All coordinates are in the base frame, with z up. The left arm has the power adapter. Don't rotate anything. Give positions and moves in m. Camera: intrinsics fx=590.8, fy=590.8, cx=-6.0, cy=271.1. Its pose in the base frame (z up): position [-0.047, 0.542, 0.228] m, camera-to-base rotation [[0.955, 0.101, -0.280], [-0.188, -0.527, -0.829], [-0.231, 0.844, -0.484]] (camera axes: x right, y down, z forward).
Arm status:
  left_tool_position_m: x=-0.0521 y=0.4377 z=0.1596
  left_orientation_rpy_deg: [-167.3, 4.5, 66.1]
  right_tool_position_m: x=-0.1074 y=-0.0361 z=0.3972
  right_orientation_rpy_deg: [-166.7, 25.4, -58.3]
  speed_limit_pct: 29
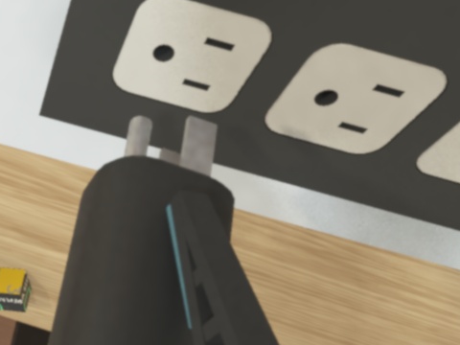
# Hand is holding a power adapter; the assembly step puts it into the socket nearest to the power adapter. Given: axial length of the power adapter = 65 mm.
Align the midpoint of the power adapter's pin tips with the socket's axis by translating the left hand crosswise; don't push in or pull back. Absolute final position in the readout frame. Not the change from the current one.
x=-0.0493 y=0.4366 z=0.1596

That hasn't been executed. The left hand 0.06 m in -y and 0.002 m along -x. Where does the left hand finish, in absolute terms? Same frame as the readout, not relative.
x=-0.0541 y=0.3777 z=0.1596
